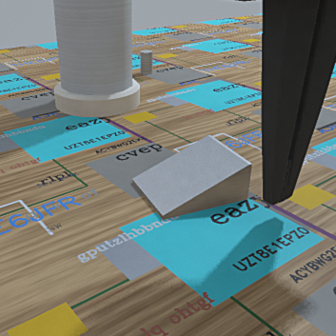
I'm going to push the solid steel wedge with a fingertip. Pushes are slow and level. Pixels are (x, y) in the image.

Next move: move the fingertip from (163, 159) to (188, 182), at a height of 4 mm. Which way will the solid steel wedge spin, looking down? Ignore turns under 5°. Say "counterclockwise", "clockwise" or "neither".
counterclockwise
